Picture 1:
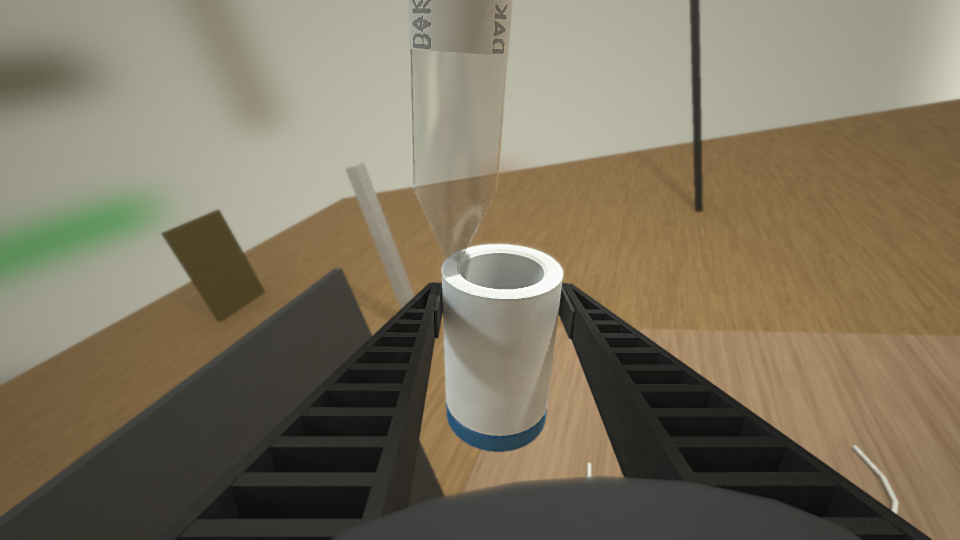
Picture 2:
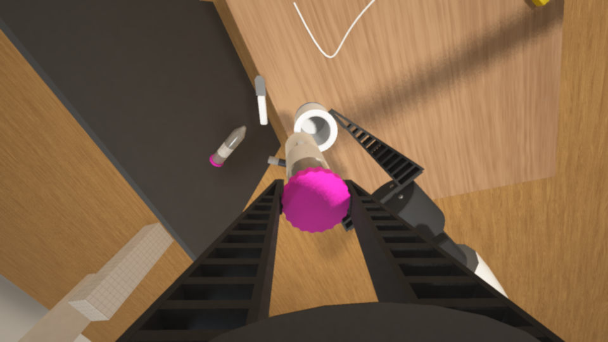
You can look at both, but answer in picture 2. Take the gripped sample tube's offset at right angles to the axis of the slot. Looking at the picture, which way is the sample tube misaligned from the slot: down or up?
Down
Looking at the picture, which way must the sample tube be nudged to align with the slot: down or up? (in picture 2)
Up
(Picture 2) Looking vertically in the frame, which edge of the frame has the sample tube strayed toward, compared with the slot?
The bottom edge
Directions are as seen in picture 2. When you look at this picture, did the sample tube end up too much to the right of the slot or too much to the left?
left
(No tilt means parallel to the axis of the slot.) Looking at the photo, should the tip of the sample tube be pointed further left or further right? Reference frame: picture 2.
It should be pointed further right.
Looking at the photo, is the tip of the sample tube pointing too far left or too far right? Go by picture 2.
It's pointing too far left.
